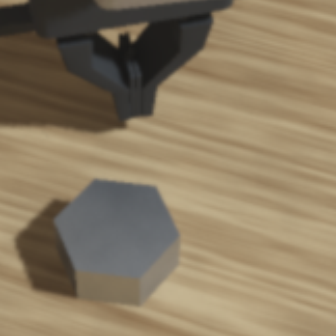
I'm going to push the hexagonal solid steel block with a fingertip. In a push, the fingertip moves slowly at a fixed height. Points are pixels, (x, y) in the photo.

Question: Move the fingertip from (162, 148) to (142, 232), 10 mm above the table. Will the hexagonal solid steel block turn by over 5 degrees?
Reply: Yes
